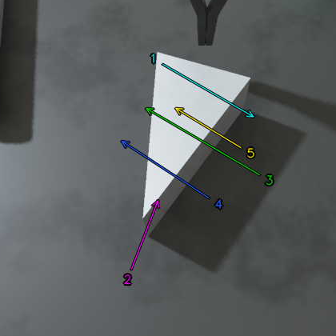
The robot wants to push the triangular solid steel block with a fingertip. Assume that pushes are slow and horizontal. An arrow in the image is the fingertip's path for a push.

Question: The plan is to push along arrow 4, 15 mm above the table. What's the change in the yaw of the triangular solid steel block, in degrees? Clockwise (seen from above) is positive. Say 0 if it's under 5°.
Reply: 50
